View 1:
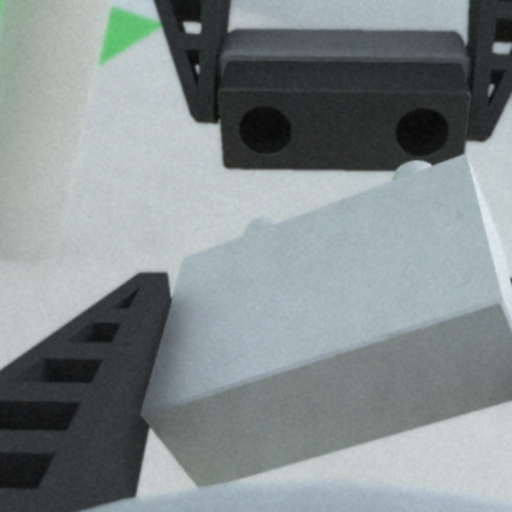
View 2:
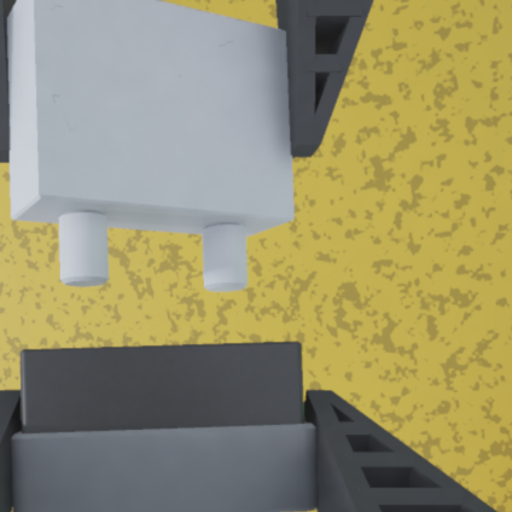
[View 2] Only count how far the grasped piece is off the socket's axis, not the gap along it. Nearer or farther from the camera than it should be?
farther

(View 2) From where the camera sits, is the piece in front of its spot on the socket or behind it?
behind

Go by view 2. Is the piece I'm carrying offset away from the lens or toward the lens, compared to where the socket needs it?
It's offset away from the lens.
